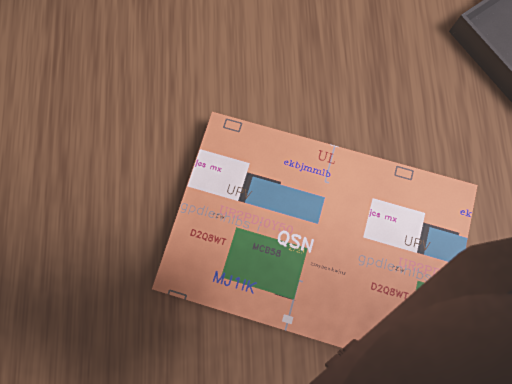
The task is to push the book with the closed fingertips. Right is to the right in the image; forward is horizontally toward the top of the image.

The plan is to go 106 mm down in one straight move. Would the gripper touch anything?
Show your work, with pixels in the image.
Path of the gripper's tip: [350, 365] to [315, 337]
Height above the table: 146 mm to 40 mm
Nothing is in the way.
Answer: No
